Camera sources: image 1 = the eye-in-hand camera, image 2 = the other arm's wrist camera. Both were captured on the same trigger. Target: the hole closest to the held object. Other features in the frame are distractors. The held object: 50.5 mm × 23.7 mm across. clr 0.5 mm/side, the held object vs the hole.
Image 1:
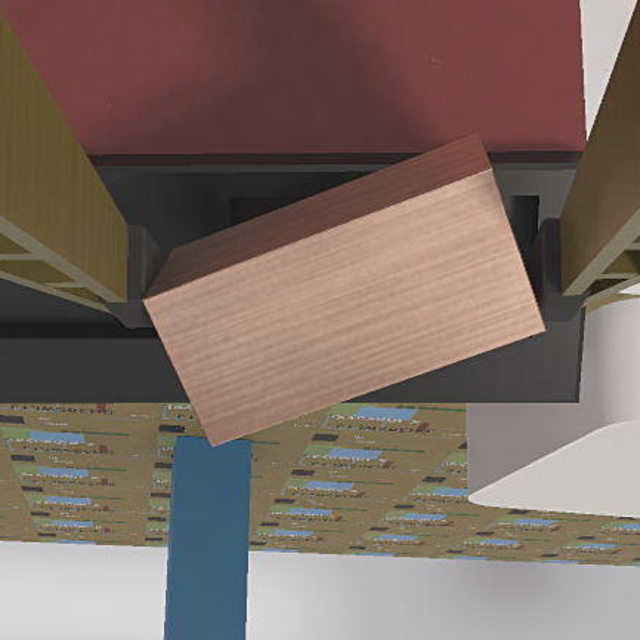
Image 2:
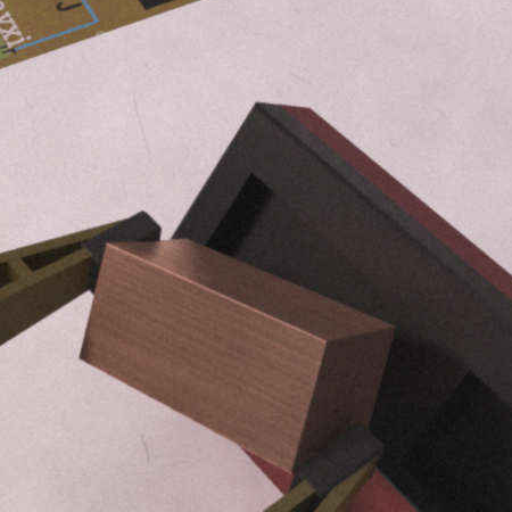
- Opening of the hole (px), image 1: (384, 268)
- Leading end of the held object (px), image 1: (349, 262)
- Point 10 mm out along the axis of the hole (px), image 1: (384, 286)
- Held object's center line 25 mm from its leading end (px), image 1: (344, 312)
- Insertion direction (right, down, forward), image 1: [0.03, -0.41, 0.91]
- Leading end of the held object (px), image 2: (270, 335)
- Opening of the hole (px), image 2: (303, 292)
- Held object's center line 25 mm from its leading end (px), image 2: (197, 349)
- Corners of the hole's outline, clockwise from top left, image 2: (251, 172), (426, 330), (358, 422), (195, 259)
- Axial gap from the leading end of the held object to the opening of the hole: 15 mm
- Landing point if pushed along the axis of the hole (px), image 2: (307, 328)
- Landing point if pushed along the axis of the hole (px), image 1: (352, 238)
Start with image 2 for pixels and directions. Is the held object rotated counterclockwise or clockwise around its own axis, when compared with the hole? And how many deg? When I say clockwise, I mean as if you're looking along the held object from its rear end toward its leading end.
Counterclockwise, 20°
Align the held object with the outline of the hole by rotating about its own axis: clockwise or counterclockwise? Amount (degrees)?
Clockwise, 20°
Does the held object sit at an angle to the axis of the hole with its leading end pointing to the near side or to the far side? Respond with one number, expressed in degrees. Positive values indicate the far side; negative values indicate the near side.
0
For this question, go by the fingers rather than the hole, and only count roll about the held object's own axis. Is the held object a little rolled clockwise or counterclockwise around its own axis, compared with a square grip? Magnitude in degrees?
Counterclockwise, 20°
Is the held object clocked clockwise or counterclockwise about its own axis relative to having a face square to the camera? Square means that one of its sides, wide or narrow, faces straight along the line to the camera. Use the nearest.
Clockwise
